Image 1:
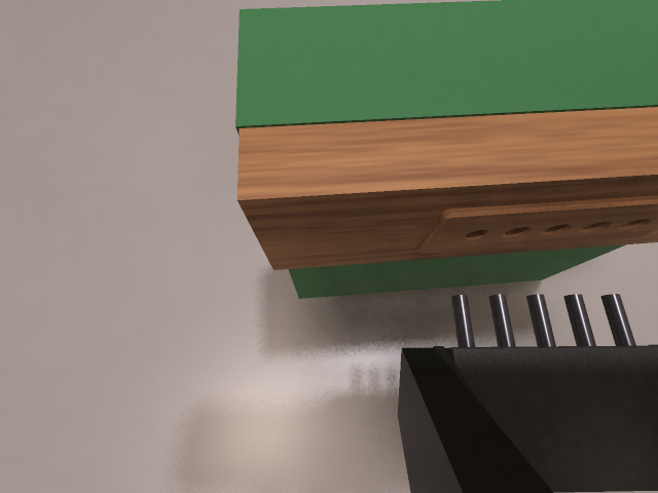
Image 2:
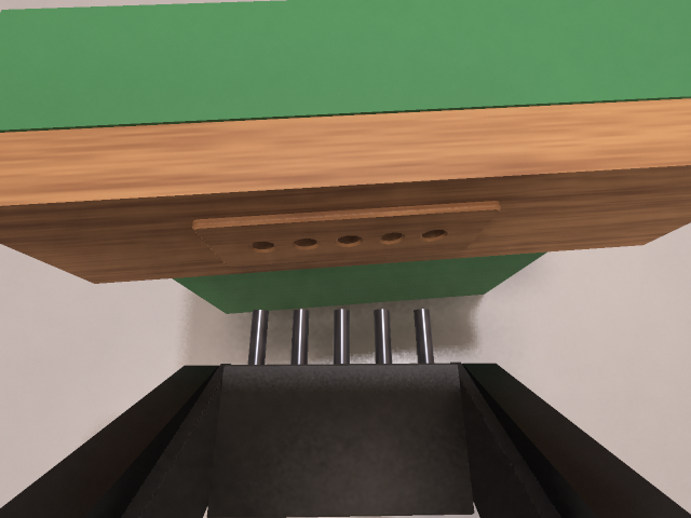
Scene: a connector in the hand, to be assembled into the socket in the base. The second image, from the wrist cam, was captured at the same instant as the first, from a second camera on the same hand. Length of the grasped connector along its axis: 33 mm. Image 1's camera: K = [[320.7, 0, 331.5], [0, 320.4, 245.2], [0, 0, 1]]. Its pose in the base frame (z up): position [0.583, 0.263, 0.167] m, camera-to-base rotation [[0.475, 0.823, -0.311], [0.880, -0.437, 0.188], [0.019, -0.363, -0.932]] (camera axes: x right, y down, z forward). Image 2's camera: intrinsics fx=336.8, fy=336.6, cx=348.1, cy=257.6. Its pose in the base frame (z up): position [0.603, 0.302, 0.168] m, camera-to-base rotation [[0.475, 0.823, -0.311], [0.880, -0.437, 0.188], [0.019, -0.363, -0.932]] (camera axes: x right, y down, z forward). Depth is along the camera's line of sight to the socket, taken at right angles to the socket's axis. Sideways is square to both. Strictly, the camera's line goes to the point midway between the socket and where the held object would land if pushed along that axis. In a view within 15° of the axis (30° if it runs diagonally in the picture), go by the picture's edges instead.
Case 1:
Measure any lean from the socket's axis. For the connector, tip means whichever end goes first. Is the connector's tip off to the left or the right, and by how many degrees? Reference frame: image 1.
The right, 4°
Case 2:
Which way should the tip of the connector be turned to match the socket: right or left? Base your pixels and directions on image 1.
Left
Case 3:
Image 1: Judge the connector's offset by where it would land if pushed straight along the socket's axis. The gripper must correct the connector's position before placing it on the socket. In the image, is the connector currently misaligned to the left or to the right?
To the left
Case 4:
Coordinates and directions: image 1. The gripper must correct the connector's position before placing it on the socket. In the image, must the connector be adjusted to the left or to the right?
To the right
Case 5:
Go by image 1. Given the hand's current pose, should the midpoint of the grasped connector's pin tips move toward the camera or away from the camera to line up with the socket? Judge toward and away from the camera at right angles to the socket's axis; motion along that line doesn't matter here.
Toward
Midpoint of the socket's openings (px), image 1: (556, 229)
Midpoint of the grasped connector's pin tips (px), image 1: (535, 295)
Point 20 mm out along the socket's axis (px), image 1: (594, 334)
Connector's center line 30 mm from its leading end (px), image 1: (573, 464)
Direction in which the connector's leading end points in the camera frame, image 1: [-0.01, -0.94, 0.35]
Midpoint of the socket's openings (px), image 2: (349, 241)
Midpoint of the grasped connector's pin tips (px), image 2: (341, 310)
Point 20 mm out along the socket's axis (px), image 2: (358, 351)
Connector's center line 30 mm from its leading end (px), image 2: (341, 487)
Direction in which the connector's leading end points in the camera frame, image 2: [-0.01, -0.94, 0.35]
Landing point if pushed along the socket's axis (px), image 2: (337, 259)
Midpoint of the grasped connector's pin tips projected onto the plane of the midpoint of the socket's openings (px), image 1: (519, 246)
